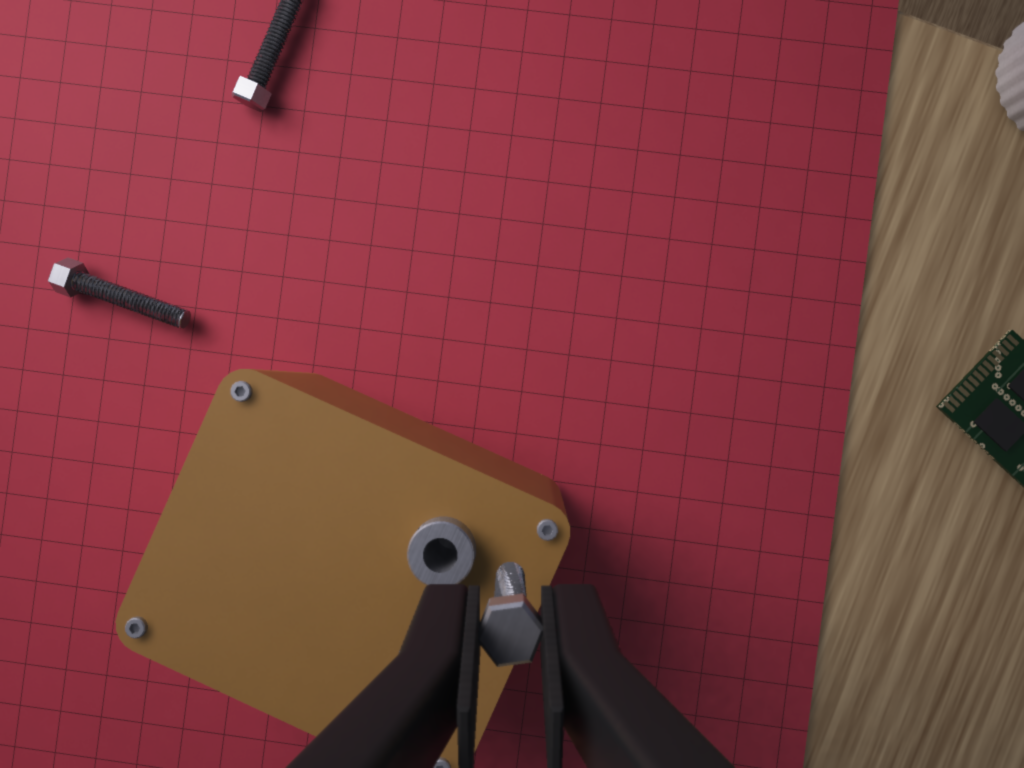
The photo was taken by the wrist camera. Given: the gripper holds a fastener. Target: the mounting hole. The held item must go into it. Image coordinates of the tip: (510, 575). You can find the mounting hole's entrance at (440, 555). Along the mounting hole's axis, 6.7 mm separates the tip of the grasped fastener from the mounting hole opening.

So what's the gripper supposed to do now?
Shift the fastener 15 mm left and 3 mm toward the top of the picture. Then guide it straight in.

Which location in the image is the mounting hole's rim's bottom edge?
(440, 572)

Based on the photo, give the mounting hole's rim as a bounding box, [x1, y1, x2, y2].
[422, 537, 457, 572]

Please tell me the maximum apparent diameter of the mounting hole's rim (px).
35

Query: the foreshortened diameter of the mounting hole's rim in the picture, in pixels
35

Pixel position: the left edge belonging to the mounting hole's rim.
(422, 555)

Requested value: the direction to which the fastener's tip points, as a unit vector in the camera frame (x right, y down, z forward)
[0.00, 0.03, 1.00]

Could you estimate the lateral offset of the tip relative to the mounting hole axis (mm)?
16
